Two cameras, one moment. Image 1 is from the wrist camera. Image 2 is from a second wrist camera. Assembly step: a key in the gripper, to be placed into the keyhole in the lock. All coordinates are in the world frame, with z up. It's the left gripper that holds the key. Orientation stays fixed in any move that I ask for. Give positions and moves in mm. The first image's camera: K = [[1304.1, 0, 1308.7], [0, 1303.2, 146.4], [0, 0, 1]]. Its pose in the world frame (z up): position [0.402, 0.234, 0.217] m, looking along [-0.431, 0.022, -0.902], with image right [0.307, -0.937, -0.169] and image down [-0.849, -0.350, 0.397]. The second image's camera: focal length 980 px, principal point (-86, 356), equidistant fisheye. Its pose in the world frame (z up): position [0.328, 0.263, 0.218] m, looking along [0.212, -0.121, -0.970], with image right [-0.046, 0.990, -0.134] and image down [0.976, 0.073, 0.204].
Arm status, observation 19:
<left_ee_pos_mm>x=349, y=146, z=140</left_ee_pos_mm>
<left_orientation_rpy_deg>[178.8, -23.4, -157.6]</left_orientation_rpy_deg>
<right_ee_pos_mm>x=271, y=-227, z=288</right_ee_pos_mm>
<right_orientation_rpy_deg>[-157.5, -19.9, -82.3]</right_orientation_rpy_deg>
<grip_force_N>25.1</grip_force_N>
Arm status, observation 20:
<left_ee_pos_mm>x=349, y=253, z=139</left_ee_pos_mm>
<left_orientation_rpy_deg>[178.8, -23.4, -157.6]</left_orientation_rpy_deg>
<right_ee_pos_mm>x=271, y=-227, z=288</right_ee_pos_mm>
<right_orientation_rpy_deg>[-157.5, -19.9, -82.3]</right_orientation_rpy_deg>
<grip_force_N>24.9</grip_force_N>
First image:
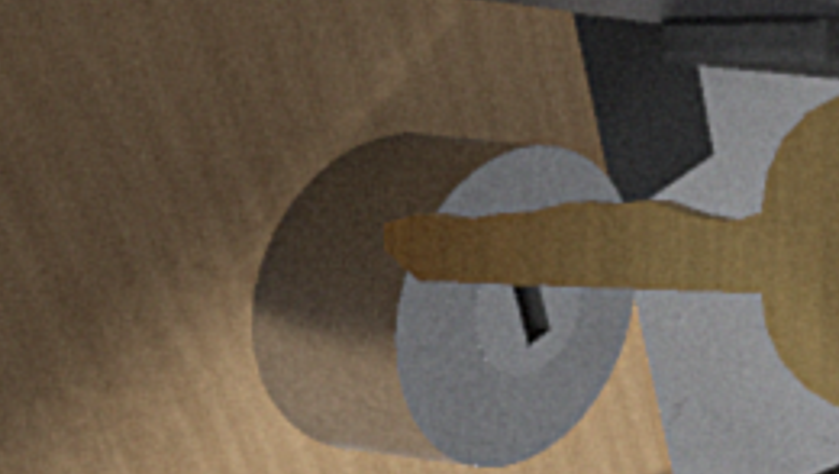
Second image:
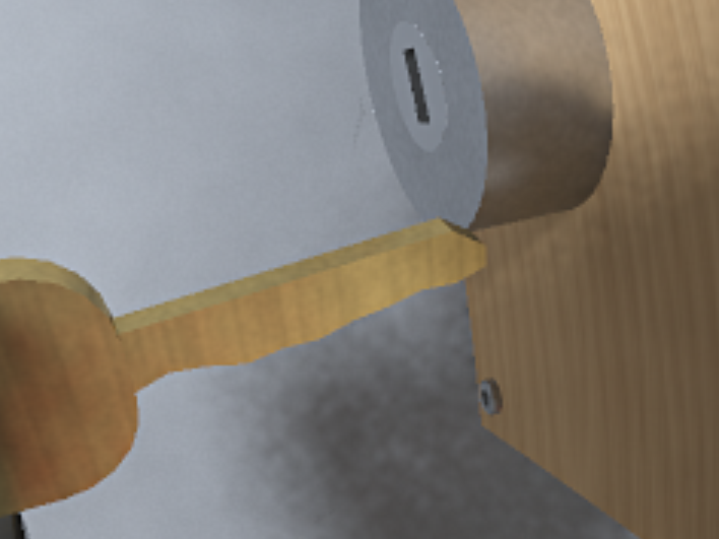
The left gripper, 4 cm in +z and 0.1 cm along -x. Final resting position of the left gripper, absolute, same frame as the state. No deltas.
x=348, y=253, z=179
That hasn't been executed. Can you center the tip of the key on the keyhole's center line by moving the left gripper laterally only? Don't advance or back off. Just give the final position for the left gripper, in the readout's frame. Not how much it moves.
x=336, y=249, z=126
